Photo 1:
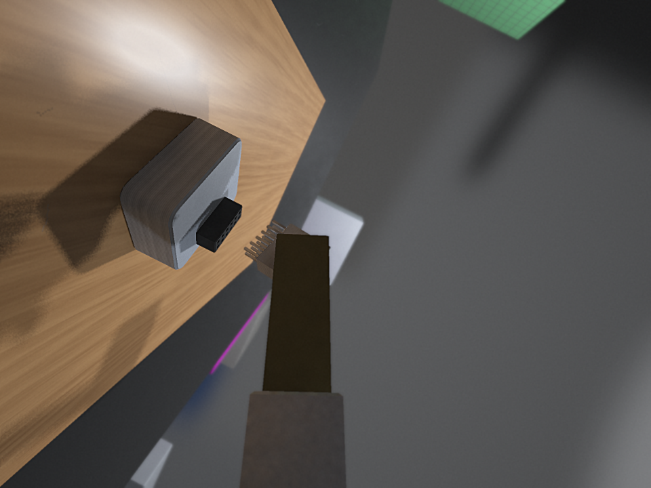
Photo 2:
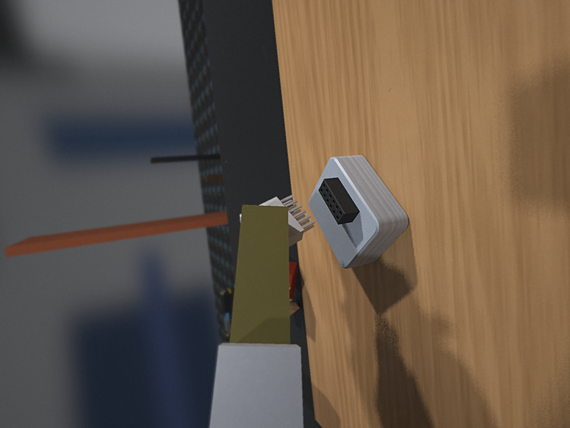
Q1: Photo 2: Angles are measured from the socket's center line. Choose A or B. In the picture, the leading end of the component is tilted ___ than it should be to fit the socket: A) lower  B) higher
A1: B

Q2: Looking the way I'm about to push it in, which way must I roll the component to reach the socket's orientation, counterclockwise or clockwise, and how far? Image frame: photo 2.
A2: Clockwise, 2°.

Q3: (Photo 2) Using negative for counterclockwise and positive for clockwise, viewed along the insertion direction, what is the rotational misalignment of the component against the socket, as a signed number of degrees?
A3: -2°

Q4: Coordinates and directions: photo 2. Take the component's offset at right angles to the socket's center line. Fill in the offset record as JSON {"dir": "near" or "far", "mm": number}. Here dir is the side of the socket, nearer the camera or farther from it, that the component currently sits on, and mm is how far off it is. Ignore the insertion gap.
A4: {"dir": "far", "mm": 4.0}

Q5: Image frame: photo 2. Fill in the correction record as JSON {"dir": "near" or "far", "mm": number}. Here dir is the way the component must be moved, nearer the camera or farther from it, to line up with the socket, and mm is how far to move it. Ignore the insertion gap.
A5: {"dir": "near", "mm": 4.0}

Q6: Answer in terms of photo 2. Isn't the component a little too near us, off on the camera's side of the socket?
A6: No

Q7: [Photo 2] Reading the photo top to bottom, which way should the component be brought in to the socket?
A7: Toward the top
